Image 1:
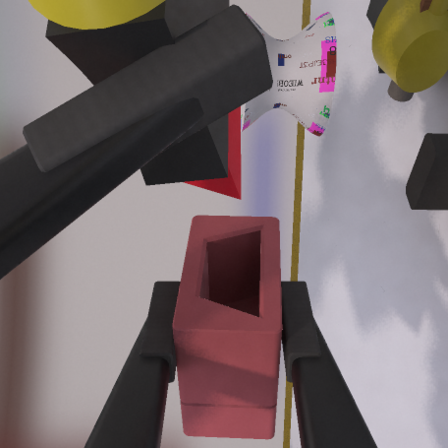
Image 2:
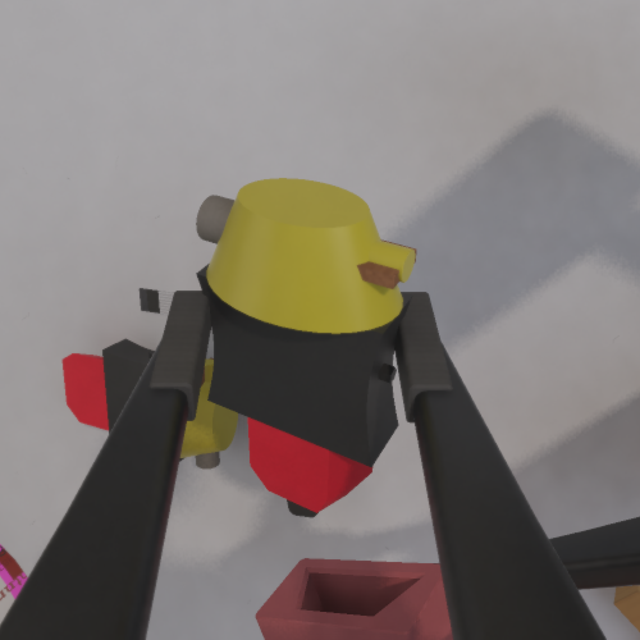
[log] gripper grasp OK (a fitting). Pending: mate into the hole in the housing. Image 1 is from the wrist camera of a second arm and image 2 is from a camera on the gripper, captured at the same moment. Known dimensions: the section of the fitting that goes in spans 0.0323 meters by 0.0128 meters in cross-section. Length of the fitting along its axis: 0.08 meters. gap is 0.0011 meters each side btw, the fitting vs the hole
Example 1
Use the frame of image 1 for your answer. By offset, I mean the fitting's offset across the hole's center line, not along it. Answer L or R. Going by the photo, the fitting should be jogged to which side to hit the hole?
R
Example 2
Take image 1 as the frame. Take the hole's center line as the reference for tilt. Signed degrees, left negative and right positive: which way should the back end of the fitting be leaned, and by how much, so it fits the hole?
+11°
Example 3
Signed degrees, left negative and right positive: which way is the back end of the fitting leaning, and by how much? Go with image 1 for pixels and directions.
-11°
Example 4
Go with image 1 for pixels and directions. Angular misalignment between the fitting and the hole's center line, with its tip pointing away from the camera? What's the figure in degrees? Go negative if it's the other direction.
+29
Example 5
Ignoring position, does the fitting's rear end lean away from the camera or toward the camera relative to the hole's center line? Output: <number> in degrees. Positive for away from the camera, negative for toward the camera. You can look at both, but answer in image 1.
-29
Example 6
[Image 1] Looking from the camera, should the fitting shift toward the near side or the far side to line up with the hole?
Near side
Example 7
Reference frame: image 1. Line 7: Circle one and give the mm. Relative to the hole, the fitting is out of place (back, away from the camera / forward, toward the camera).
Back, away from the camera, 1.0 mm
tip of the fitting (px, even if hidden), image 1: x=220, y=158
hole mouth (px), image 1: x=231, y=266
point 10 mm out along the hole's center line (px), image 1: x=231, y=235
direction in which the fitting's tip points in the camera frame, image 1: [0.20, 0.37, 0.91]
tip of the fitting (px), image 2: x=300, y=490
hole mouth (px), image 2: x=348, y=590
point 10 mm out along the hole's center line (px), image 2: x=335, y=557
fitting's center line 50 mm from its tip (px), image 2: x=301, y=329
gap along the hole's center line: 31.0 mm
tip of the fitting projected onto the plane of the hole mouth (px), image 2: x=341, y=596
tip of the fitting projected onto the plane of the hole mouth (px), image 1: x=222, y=263
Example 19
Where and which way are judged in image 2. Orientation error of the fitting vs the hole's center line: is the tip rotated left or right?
left
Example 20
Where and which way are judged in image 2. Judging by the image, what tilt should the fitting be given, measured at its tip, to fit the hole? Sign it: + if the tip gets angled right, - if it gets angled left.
14°
